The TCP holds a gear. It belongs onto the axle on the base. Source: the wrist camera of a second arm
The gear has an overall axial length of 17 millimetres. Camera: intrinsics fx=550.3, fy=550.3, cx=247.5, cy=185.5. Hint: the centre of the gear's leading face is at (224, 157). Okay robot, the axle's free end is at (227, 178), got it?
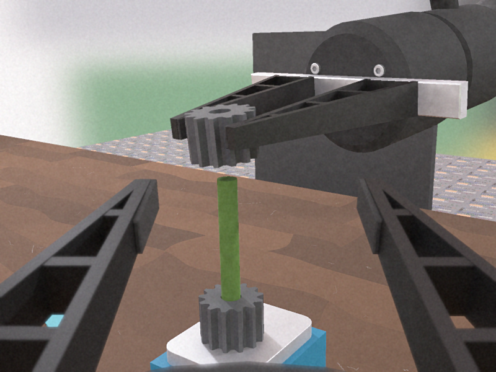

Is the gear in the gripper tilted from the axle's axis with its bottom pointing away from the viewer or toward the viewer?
Away
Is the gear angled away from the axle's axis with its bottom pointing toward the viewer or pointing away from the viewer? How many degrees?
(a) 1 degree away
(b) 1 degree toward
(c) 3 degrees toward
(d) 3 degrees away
d
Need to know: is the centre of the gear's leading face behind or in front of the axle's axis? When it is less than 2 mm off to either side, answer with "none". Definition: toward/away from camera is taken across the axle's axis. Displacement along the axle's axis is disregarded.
none
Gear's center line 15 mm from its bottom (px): (220, 116)
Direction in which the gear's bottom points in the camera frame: [0.09, 0.94, 0.32]
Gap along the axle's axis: 7.9 mm
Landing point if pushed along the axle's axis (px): (225, 178)
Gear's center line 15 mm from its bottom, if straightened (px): (223, 116)
